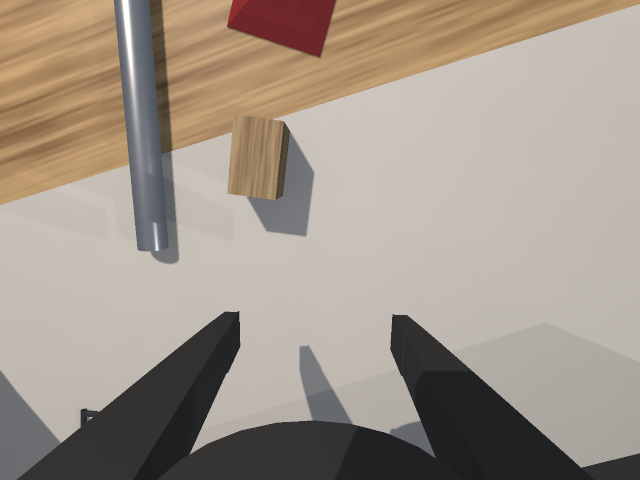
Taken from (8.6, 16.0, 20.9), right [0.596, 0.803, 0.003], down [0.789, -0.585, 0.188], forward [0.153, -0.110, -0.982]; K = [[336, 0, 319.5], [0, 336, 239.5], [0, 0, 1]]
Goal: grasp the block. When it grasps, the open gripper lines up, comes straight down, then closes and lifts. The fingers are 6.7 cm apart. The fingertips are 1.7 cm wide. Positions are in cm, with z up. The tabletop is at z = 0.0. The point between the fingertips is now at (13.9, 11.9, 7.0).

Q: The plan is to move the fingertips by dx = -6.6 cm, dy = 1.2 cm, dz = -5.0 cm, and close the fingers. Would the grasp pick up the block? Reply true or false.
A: true

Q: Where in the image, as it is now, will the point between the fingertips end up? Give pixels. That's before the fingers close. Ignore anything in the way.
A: (263, 188)

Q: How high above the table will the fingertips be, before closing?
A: 2.0 cm
